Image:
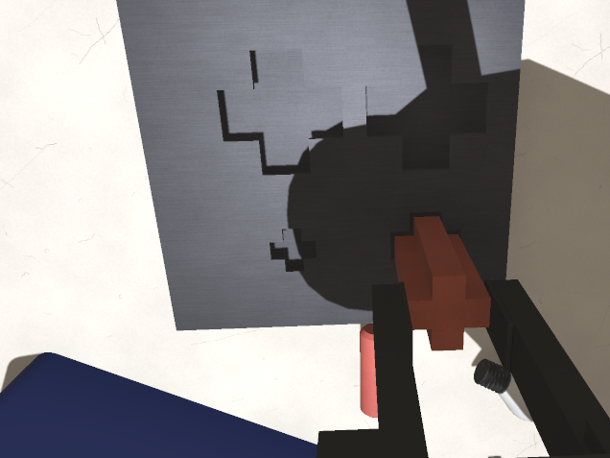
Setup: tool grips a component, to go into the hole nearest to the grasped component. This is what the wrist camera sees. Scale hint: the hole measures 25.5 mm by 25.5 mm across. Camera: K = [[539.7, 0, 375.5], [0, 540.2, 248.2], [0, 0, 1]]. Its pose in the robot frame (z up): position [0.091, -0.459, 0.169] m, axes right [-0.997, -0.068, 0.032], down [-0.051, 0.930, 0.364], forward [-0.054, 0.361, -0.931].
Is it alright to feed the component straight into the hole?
Yes. It's lined up and straight, so push it straight in.
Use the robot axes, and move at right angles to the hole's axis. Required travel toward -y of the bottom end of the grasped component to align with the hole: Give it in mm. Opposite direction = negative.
-0.2
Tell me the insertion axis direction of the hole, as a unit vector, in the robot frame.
[0.00, 0.00, -1.00]
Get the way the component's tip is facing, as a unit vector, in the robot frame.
[0.00, 0.00, -1.00]
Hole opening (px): [425, 245]
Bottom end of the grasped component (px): [426, 246]
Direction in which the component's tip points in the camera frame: [-0.03, -0.36, 0.93]
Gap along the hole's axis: 1.8 mm
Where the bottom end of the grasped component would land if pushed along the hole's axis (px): [425, 245]
